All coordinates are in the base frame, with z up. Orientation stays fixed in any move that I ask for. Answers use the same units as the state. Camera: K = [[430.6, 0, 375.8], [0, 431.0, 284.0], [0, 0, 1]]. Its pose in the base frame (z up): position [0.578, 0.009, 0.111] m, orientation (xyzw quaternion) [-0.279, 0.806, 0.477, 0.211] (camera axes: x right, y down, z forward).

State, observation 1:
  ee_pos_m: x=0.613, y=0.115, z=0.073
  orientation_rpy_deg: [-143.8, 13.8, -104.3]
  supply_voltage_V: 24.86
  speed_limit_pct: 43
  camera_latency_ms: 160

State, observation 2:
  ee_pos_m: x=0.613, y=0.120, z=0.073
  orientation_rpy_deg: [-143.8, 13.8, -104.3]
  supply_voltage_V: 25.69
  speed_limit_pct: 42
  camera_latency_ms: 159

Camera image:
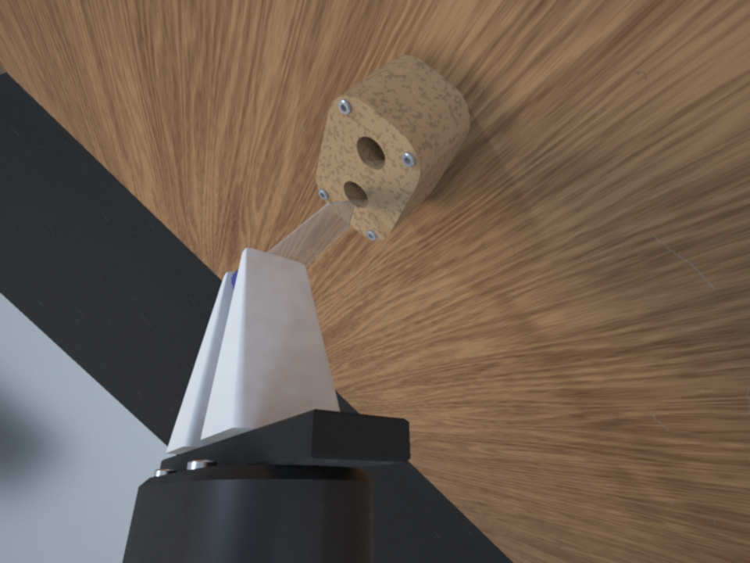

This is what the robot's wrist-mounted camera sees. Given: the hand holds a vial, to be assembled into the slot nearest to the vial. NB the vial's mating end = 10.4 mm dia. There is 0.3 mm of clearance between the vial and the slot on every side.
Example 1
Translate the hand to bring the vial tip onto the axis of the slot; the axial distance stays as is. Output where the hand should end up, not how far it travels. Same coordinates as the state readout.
x=0.614, y=0.120, z=0.073
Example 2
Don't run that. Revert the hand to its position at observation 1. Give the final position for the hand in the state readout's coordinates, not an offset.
x=0.613, y=0.115, z=0.073
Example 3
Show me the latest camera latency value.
159 ms
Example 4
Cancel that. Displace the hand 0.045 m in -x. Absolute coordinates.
x=0.568, y=0.120, z=0.073
